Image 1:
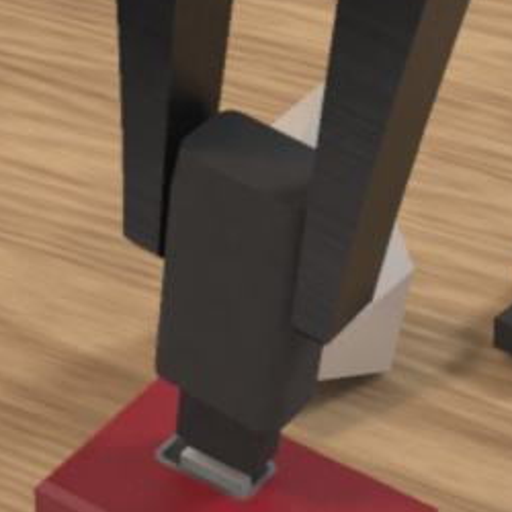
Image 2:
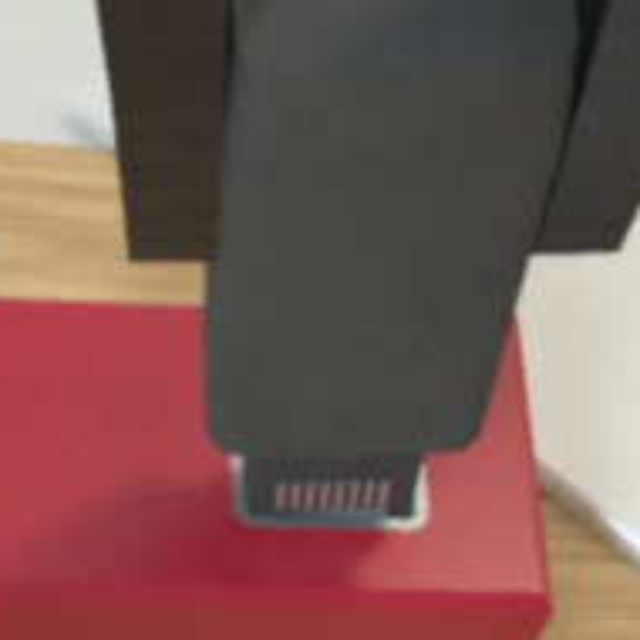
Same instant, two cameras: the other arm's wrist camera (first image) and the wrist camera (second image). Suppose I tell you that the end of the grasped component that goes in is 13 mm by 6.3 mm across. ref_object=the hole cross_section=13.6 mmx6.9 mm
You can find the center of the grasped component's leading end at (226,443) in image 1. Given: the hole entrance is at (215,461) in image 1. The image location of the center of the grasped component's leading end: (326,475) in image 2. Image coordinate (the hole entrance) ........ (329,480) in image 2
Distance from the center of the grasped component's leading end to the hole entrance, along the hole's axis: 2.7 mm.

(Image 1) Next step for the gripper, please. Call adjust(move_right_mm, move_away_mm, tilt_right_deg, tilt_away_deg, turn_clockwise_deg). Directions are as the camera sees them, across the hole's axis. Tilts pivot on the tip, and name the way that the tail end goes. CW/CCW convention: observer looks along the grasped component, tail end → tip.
adjust(-1.3, -0.7, -4, 3, 0)
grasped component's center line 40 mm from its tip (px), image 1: (257,213)
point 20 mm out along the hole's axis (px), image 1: (218,348)
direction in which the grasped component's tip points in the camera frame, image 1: [-0.12, 0.71, 0.69]
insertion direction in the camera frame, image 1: [-0.05, 0.75, 0.66]
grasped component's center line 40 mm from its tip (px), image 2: (384,102)
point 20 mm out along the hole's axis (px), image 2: (378,324)
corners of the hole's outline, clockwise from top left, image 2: (241,440), (410,445), (417,520), (245,516)
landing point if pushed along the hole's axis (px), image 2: (320,494)
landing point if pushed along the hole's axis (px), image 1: (225,458)
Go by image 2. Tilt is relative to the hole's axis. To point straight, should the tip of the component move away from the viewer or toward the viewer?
toward
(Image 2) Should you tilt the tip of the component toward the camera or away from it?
toward
